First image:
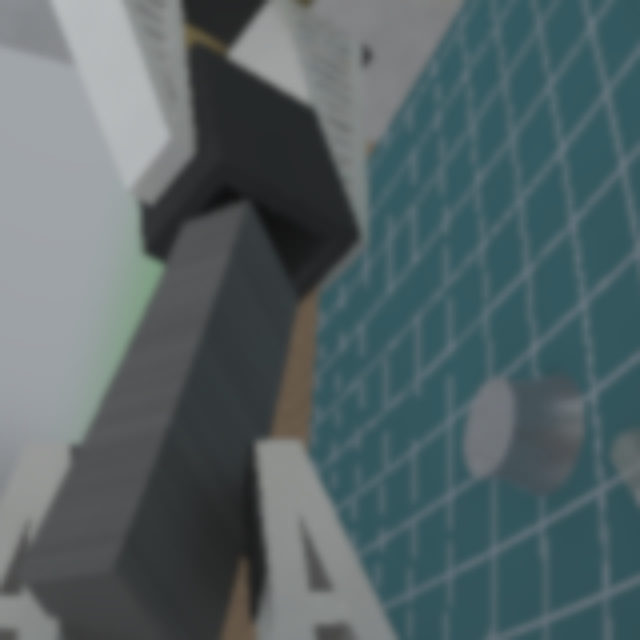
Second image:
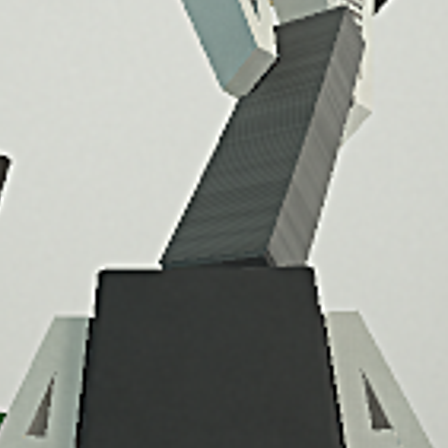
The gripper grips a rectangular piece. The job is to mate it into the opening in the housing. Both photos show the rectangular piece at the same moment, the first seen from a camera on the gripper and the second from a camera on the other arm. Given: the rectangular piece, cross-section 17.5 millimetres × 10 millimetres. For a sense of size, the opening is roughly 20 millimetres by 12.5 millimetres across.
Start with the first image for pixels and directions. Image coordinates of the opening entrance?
(254, 245)
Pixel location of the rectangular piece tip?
(243, 260)
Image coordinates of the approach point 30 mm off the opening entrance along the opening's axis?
(285, 391)
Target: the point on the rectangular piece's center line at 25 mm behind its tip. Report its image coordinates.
(211, 358)
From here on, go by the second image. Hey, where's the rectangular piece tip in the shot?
(225, 283)
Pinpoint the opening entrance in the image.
(205, 313)
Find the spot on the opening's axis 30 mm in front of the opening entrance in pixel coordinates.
(201, 167)
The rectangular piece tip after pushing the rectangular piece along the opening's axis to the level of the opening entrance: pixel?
(226, 313)
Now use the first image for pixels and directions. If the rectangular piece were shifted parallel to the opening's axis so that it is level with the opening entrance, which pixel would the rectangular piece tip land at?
(238, 238)
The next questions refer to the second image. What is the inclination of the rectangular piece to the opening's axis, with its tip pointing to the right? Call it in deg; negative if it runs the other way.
-19
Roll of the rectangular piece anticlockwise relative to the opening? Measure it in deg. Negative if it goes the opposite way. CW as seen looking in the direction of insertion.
-28
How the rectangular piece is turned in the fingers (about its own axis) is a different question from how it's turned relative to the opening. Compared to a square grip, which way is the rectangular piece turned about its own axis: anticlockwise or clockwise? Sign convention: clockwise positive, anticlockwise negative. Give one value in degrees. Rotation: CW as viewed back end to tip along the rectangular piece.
-27
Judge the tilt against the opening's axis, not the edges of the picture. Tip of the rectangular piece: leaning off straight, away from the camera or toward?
Toward
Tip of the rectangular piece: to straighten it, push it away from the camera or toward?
Away
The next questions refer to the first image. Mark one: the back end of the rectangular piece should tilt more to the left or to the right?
right
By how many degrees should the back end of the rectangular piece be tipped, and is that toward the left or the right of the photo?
14°, toward the right.
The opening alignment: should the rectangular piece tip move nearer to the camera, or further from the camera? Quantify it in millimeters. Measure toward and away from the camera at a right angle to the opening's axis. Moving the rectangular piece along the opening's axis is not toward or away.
2.0 mm further
